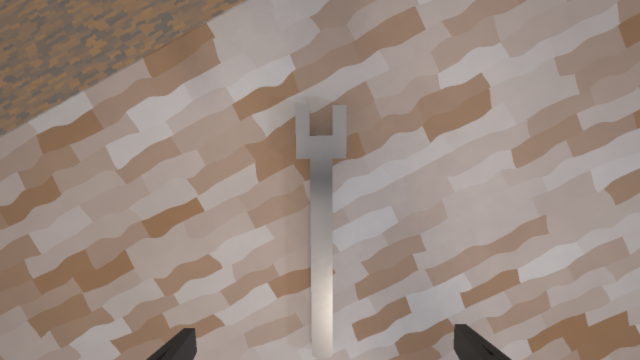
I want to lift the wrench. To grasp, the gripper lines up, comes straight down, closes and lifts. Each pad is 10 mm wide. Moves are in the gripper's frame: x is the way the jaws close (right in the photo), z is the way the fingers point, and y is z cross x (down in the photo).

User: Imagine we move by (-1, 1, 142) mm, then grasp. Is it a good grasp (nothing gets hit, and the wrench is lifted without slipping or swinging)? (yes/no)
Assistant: yes

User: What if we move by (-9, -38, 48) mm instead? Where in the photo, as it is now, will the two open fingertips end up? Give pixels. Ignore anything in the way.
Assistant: (207, 210) and (401, 207)
